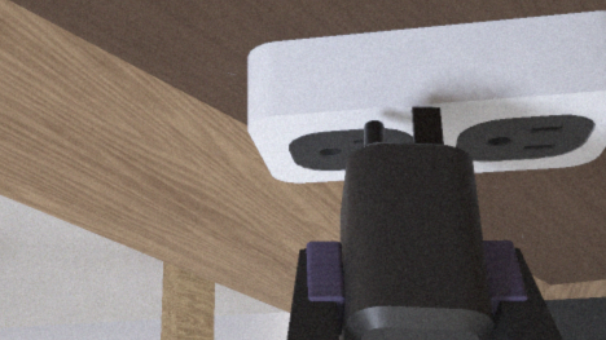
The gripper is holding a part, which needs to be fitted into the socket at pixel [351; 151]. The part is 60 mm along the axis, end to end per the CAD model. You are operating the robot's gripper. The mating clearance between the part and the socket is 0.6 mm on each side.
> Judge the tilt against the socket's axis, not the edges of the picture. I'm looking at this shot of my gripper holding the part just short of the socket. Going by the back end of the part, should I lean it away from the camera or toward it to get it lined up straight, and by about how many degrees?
Away from the camera, 19.8°

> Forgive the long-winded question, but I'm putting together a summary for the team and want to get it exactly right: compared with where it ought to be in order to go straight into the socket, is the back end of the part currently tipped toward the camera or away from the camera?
Toward

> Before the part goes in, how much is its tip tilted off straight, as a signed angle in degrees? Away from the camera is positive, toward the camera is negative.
+19.8°

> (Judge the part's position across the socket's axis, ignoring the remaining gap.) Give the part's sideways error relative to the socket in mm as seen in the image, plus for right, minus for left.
+12 mm

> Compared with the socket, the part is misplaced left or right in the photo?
Right

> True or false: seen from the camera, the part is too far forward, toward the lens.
True

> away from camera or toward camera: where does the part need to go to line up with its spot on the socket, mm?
away from camera, 29 mm

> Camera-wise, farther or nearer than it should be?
Nearer

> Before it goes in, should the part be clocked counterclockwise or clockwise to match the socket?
counterclockwise

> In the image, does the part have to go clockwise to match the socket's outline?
No.

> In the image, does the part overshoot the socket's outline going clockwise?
Yes.
